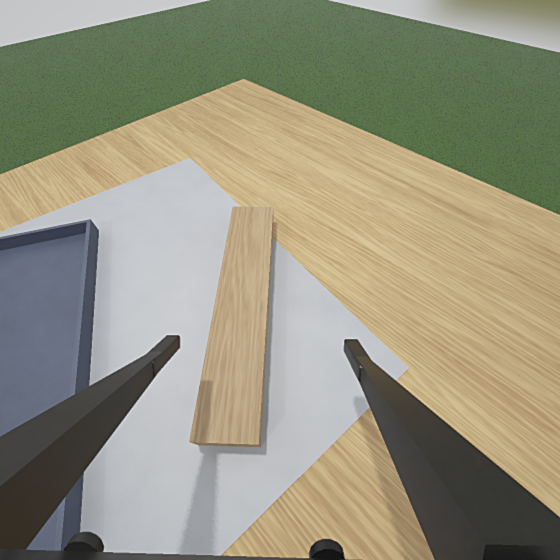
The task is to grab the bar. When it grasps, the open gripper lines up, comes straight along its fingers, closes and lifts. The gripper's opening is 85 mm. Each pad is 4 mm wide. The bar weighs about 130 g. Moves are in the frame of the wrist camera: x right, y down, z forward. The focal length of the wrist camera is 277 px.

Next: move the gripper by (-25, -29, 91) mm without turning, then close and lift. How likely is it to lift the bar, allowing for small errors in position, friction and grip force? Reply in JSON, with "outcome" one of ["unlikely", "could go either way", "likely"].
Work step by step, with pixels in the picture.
Open fingertips: (189, 283) and (289, 286)
Their height above the table: 22 mm
Way in: clear.
The fingers overlap it by 5 mm from their tips.
Width at the pads: 41 mm
Once gripped, the pads press on it head-on.
Weight: about 130 g
Center of mass: (243, 301)
The pads can hold that.
Answer: {"outcome": "likely"}

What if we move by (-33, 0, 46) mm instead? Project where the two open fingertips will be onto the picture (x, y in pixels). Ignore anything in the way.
(157, 326) and (280, 329)

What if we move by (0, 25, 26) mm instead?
(196, 371) and (333, 375)

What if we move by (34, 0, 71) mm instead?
(256, 321) and (366, 323)
